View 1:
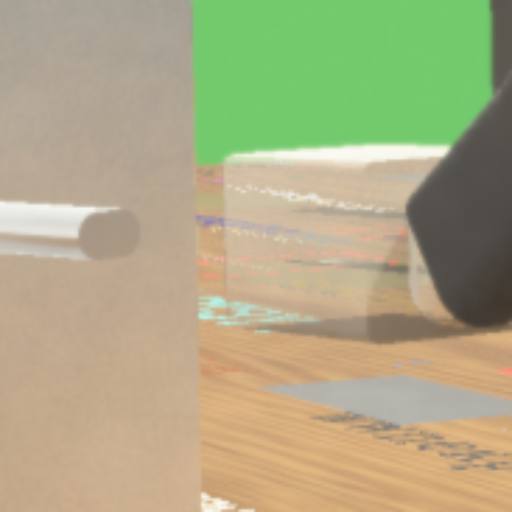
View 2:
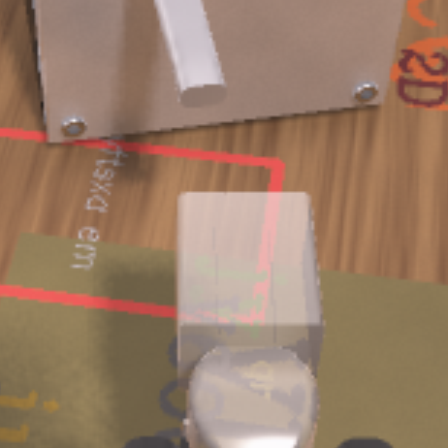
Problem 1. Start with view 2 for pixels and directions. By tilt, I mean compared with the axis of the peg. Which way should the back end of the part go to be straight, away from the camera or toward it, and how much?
Away from the camera, 3 degrees.

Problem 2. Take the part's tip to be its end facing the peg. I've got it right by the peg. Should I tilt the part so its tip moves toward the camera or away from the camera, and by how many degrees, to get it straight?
Tip toward the camera, 3°

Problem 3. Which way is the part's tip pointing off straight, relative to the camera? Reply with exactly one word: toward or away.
away

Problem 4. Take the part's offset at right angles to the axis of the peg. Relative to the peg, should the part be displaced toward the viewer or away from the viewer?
Away from the viewer

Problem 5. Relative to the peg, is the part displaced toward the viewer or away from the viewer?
Toward the viewer

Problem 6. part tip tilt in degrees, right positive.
9

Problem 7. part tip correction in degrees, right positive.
-9
